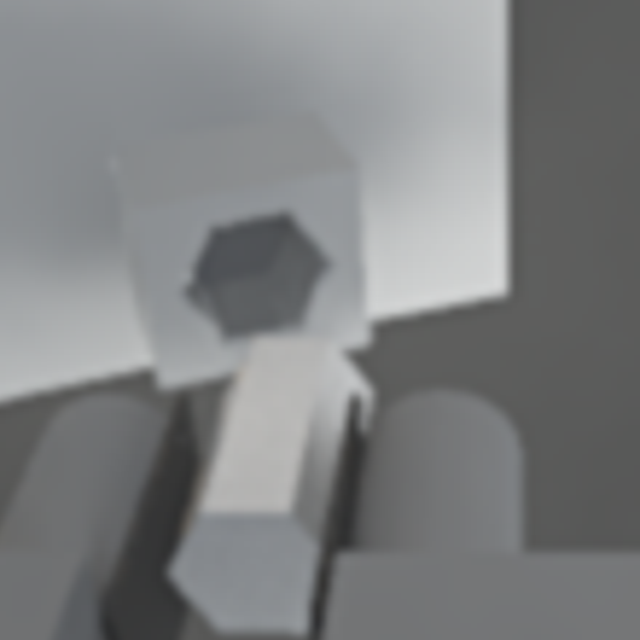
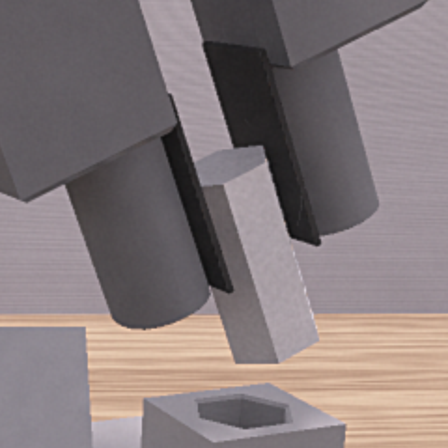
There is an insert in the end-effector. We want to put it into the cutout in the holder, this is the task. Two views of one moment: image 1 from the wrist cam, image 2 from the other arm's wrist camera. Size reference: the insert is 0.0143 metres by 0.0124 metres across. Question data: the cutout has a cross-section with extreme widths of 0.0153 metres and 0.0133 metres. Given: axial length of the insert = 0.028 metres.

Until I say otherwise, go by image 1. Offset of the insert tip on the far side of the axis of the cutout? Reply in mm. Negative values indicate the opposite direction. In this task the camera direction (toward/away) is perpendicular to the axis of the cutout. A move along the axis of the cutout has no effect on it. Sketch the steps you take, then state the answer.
Image 1: tip at [298, 392], cutout at [257, 280]
Image 2: tip at [275, 341], cutout at [242, 410]
Let g be the gap along the axis, d the offset away from image 1's camera, and s the offset to the right in image 1
s ≈ -1.4 mm
In image 1 it looks 11.5 mm out along the axis: 0.49 g + 0.87 d + 0.01 s = 11.5
In image 2 it looks 10.4 mm out along the axis: 0.95 g - 0.2 d + 0.25 s = 10.4
Solving: g = 12.6 mm, d = 6.1 mm
So: 6.1
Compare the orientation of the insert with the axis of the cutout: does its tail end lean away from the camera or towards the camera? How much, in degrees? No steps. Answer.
9° towards
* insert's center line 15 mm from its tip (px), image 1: [276, 481]
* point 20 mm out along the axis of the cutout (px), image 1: [306, 376]
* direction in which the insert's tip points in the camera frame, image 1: [0.00, -0.60, 0.80]
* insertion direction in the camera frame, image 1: [-0.38, -0.57, 0.73]
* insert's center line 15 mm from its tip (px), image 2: [246, 249]
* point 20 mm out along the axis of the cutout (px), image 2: [251, 282]
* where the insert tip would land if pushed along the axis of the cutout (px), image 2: [269, 423]
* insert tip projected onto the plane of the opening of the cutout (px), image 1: [268, 332]
